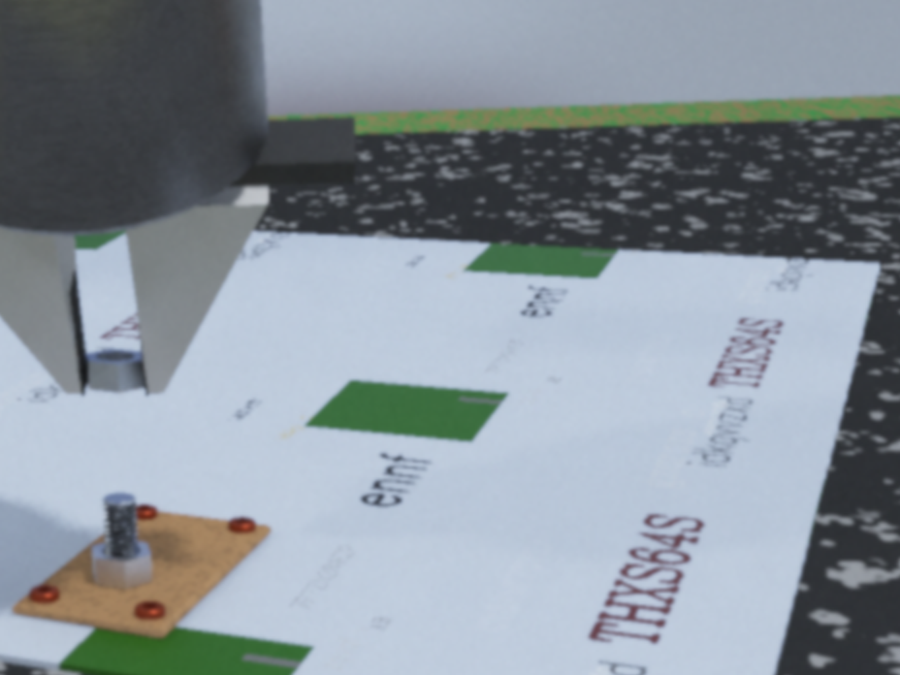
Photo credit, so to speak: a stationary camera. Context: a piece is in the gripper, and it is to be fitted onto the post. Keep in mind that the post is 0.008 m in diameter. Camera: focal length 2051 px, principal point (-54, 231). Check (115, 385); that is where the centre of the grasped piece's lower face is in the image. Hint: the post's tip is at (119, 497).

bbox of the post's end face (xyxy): [102, 492, 136, 503]
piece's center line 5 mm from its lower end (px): (115, 363)
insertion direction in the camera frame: [0.05, 0.98, 0.21]
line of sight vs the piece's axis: 75°
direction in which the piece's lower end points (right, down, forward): [0.03, 0.98, 0.18]
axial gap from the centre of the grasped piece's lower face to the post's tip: 26 mm
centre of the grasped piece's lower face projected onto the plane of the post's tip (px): (120, 496)
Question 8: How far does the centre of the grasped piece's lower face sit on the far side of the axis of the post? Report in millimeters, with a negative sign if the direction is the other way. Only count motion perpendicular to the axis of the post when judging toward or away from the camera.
1
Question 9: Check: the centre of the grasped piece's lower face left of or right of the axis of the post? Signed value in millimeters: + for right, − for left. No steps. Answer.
0
